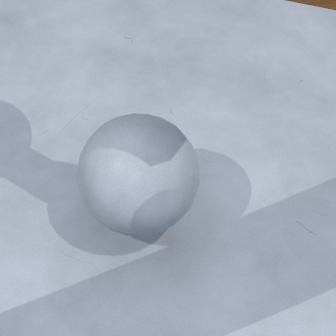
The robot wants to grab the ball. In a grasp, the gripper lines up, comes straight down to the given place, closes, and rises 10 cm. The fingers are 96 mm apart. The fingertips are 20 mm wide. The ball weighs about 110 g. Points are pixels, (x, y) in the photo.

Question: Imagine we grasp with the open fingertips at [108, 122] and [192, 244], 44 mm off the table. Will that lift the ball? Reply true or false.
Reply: true
